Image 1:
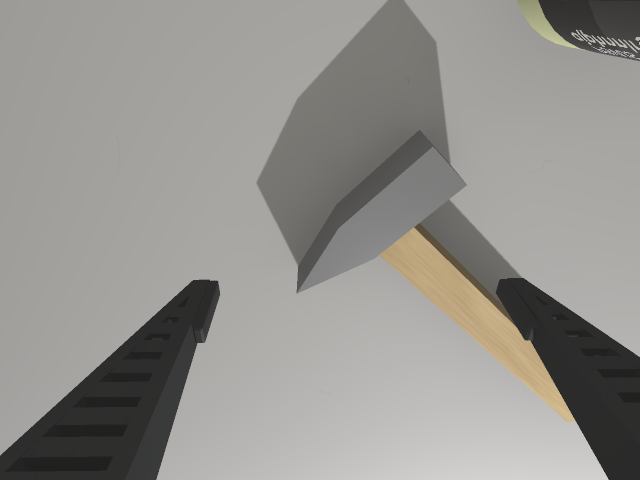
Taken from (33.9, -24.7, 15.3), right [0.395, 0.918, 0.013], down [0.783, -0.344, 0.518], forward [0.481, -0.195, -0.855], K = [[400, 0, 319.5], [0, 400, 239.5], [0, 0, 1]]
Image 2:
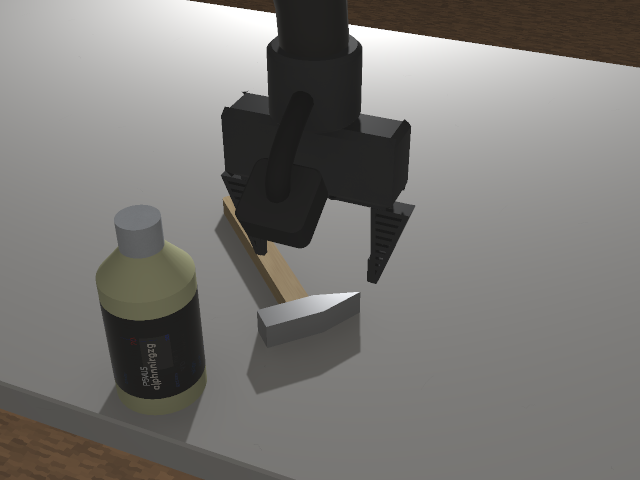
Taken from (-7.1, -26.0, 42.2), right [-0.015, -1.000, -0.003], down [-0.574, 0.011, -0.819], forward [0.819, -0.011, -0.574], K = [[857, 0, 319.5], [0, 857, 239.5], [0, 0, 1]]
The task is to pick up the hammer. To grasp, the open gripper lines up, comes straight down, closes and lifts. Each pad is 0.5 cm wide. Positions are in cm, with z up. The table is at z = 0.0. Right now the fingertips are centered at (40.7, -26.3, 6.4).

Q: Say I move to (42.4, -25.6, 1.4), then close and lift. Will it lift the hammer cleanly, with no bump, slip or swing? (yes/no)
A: yes

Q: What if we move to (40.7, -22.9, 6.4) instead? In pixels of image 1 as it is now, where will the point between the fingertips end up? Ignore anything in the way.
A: (483, 243)

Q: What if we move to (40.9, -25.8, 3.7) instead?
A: (367, 236)
